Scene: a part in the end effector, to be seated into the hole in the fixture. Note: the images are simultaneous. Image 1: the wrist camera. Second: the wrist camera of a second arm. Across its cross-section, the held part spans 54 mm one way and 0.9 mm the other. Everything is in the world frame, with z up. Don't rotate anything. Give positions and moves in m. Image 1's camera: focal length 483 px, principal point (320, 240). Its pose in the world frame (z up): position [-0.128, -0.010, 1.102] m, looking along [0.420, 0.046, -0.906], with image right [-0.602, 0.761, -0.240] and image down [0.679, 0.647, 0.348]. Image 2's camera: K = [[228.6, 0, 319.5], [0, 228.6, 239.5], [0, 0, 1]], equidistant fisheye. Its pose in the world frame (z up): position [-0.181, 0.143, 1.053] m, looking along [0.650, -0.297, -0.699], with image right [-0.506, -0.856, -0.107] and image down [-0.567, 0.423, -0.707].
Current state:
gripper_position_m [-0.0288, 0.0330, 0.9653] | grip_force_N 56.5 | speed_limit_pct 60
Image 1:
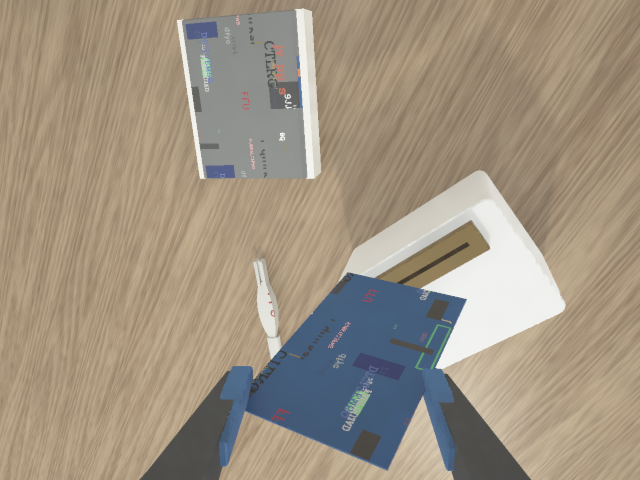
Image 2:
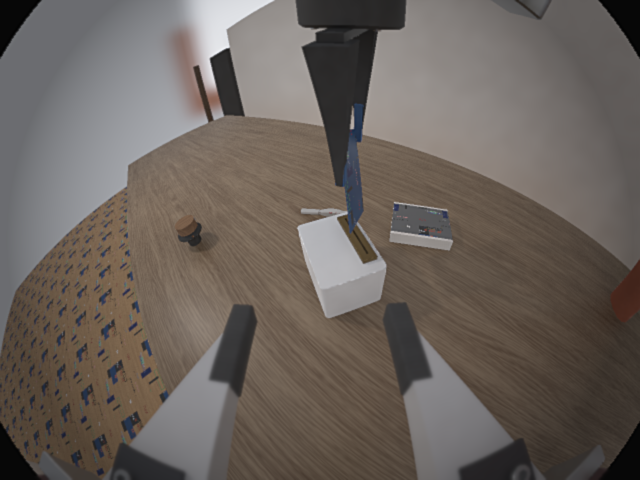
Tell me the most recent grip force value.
56.5 N

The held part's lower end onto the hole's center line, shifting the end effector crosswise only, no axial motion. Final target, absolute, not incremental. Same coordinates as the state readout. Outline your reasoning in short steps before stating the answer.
Now at [-0.0288, 0.0330, 0.9653]
Move by [-0.0019, 0.0037, 0.0000]
x: -0.0288 - 0.0019 = -0.0307
y: 0.0330 + 0.0037 = 0.0367
z: 0.9653 + 0.0000 = 0.9653
Answer: [-0.0307, 0.0367, 0.9653]
